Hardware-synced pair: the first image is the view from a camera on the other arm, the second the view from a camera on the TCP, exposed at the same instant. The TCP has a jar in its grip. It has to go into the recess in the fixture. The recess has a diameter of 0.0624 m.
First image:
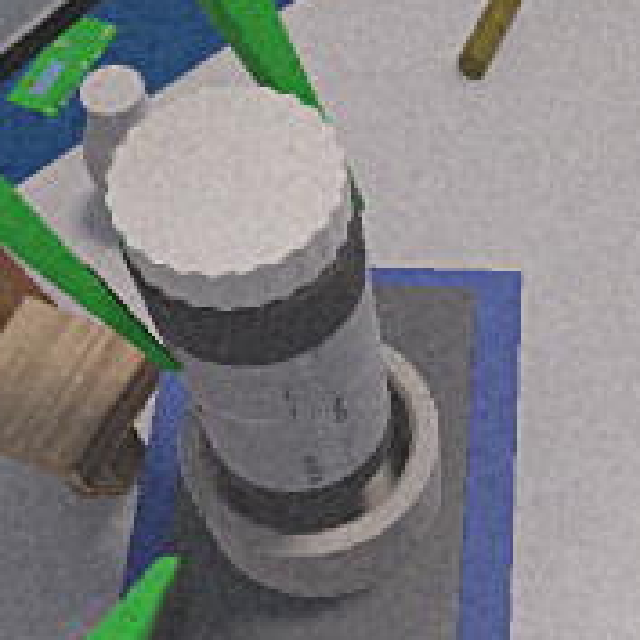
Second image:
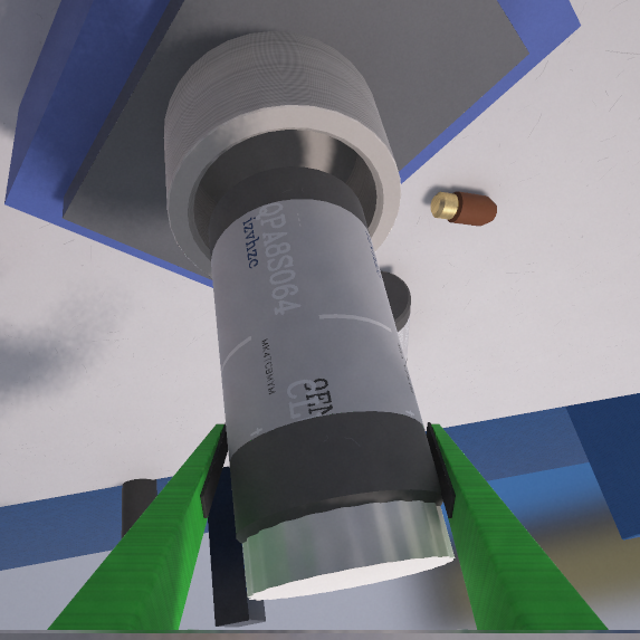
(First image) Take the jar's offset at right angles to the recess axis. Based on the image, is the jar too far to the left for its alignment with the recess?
Yes
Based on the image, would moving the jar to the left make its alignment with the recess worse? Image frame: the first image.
Yes
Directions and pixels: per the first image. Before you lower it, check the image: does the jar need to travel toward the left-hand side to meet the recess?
No
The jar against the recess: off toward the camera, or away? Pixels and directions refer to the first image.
toward the camera
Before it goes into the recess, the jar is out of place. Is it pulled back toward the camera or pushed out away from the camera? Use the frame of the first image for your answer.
Pulled back
